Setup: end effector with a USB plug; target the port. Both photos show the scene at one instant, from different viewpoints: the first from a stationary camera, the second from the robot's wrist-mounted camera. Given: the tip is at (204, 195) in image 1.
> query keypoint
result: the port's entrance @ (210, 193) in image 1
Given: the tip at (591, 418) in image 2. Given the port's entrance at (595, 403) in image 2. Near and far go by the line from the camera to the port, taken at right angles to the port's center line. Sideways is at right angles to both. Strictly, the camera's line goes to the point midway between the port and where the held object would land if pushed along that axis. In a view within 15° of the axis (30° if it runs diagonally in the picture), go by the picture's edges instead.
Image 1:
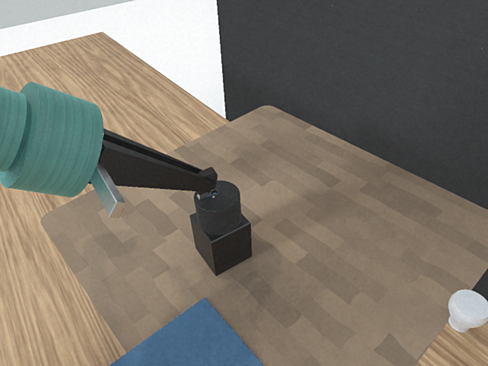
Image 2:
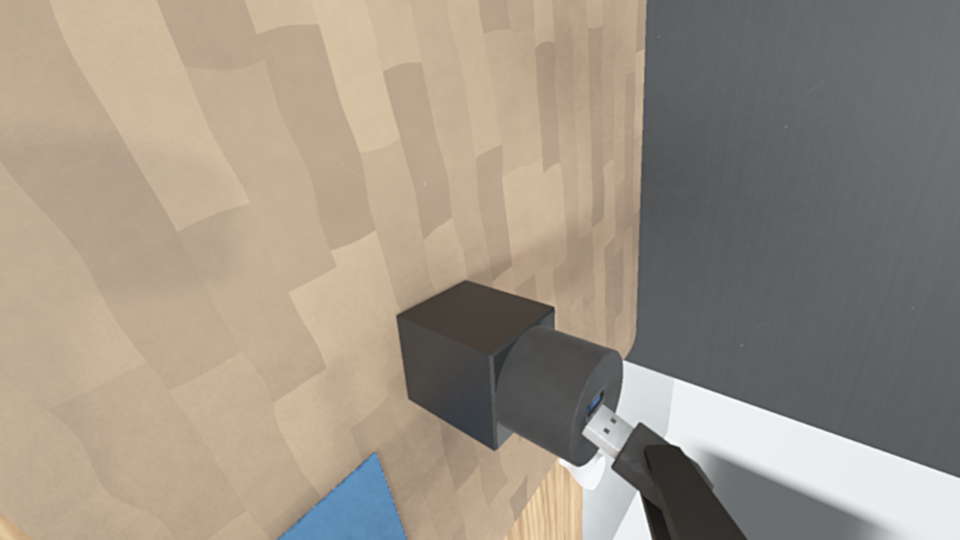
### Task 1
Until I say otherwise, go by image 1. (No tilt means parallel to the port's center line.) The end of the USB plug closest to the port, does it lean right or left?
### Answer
It leans left.
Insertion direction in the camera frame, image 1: [0.04, 0.76, 0.65]
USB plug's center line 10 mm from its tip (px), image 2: (619, 439)

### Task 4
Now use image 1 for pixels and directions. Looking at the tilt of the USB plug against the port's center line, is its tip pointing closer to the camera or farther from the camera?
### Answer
Farther

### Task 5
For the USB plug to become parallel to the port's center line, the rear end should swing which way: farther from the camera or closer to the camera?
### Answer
Farther

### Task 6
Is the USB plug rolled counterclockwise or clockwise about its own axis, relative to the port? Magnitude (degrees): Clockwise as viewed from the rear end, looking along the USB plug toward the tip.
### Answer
0°
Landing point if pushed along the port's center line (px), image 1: (204, 196)

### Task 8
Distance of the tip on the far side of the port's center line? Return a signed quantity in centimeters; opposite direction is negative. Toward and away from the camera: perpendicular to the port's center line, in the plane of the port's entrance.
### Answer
-0.3

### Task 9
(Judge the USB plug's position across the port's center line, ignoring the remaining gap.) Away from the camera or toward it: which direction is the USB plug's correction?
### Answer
Away from the camera.

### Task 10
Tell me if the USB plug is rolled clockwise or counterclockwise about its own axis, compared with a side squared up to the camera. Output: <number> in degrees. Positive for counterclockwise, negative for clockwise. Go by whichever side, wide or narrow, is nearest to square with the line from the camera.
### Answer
36
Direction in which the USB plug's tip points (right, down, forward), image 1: [-0.16, 0.54, 0.83]
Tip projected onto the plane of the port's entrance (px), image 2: (586, 415)
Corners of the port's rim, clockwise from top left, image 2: (604, 387), (603, 399), (587, 420), (587, 407)
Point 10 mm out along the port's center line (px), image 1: (209, 185)
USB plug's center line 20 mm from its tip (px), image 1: (205, 183)

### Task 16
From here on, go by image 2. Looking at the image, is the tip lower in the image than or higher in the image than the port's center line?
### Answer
Lower
